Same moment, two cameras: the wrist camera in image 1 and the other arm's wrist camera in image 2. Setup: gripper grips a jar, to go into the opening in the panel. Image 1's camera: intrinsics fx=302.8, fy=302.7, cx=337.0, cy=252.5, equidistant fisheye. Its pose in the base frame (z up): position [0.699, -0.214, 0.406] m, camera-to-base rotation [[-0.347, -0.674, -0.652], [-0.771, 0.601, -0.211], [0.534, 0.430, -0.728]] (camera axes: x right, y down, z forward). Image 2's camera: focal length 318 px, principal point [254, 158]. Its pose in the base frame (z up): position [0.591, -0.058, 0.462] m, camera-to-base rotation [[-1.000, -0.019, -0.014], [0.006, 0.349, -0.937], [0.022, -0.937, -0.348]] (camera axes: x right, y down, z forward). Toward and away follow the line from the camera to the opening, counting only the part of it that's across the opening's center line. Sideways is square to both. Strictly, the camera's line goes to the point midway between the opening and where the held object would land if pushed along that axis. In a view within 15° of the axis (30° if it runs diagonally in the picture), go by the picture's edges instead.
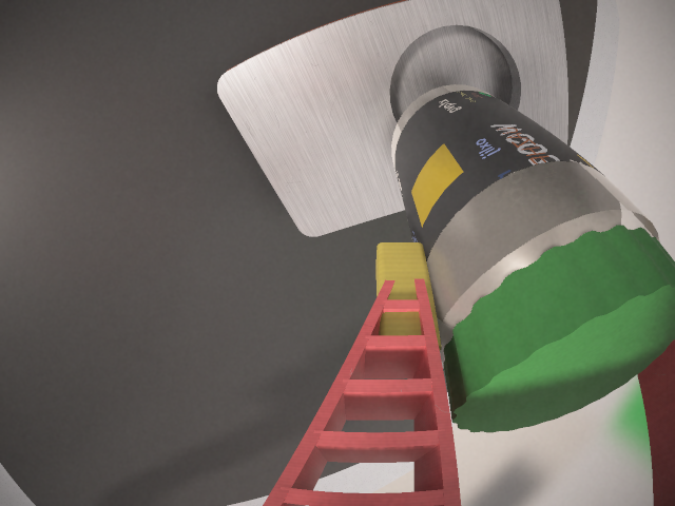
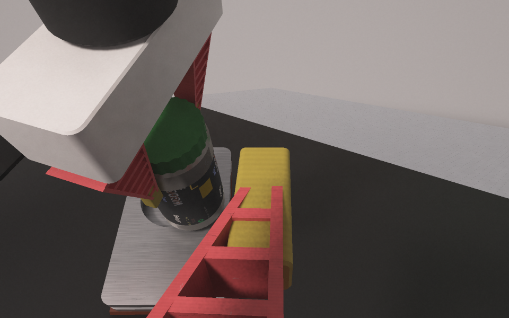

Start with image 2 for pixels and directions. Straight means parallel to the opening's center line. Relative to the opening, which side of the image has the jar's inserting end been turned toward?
Right

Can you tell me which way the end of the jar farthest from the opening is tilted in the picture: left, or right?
Left

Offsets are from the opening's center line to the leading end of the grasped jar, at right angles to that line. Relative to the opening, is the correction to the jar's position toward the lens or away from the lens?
Away from the lens

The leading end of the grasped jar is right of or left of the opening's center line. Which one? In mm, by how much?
Right, 14.5 mm

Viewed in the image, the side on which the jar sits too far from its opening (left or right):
Right

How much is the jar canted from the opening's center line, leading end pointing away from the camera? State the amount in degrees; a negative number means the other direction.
0.9
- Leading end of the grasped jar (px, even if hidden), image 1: [455, 147]
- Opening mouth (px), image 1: [460, 95]
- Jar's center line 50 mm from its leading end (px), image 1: [503, 217]
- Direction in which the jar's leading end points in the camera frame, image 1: [0.04, -0.66, 0.75]
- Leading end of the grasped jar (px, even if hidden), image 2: [193, 201]
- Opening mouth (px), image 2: [174, 196]
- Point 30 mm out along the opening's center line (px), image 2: [168, 178]
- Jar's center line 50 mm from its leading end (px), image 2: [180, 171]
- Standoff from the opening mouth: 7.1 mm
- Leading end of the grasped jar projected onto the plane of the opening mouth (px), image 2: [194, 205]
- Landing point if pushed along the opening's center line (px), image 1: [449, 140]

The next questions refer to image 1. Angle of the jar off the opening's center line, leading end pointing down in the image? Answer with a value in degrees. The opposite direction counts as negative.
2.7

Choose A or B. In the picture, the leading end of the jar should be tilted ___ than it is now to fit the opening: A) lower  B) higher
B

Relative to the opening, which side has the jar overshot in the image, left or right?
Left

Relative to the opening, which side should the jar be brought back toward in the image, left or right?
Right
